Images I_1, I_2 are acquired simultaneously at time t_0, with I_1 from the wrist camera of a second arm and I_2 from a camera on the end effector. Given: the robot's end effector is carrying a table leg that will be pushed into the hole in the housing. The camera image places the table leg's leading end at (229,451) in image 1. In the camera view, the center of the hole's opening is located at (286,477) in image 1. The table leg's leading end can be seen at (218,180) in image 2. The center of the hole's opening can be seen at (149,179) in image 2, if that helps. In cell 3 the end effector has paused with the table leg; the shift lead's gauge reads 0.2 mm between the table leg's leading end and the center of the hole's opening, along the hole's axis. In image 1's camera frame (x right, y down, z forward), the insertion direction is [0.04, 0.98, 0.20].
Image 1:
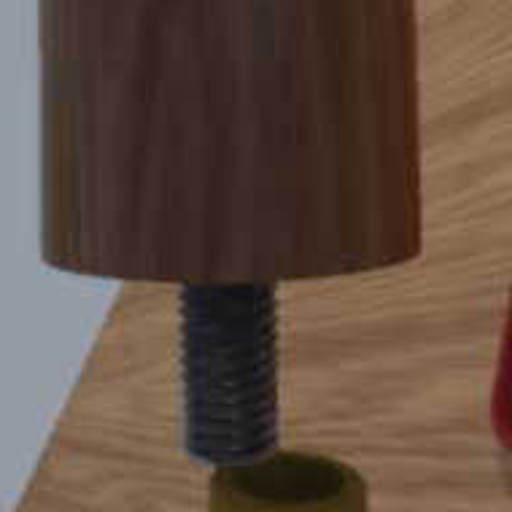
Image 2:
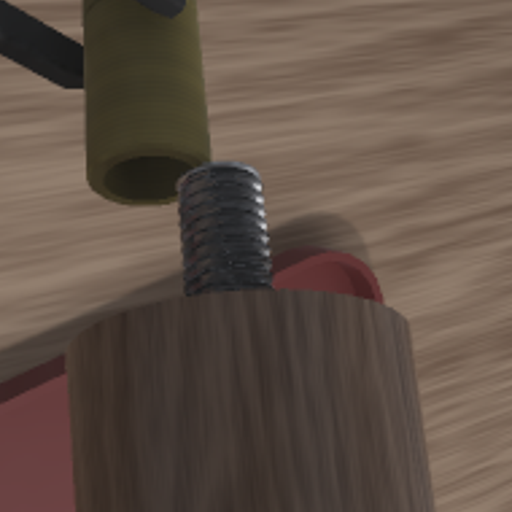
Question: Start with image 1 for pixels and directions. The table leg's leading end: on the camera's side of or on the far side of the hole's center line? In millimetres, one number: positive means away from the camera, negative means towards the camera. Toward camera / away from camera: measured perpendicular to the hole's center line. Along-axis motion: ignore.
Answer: +4.6
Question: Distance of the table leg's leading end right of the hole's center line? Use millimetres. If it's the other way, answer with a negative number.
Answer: -4.3
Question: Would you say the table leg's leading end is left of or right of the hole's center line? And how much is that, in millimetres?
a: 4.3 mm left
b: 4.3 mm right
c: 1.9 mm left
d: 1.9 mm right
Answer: a
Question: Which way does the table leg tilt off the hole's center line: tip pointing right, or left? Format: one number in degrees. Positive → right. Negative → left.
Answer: -0.1
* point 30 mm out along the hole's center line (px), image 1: (285,58)
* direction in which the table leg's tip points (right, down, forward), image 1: [0.03, 0.98, 0.21]
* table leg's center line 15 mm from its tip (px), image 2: (233,336)
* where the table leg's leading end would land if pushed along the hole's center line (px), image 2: (218,178)
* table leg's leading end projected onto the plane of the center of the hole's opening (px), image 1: (229,453)
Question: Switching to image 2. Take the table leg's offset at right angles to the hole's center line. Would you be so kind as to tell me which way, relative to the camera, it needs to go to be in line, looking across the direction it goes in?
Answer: Toward the camera
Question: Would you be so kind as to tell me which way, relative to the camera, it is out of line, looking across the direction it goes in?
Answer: Away from the camera
